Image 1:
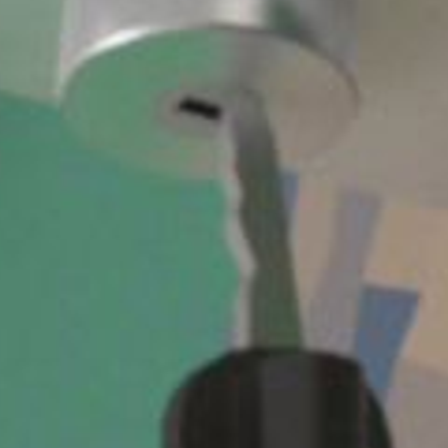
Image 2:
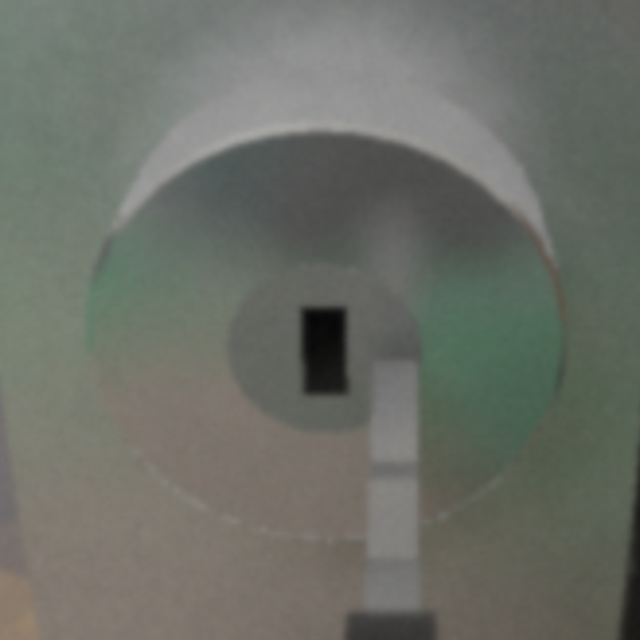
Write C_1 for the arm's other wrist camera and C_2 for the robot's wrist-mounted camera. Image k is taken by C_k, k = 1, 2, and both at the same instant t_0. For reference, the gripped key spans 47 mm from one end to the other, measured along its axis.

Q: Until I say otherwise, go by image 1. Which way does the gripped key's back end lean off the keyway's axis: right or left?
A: Right
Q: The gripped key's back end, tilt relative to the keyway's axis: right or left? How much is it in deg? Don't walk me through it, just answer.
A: 7° right
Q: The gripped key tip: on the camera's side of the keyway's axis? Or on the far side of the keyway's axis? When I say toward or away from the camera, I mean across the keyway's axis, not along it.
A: Camera's side
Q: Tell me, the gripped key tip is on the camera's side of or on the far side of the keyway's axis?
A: Camera's side
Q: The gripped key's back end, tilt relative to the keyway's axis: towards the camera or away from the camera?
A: Away
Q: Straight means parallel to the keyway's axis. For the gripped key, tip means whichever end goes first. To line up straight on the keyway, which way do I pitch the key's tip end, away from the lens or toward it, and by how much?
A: Away from the lens, 4°
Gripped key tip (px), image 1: [236, 103]
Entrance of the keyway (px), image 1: [208, 110]
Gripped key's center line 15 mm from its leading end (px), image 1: [255, 249]
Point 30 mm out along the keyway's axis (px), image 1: [201, 402]
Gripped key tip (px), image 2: [395, 371]
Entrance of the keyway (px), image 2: [324, 351]
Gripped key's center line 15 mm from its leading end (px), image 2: [393, 543]
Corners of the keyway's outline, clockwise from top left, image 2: [299, 305], [347, 306], [348, 395], [302, 395]
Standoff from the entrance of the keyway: 1.2 mm
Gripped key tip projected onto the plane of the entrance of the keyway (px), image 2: [395, 362]
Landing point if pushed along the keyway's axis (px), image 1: [236, 93]
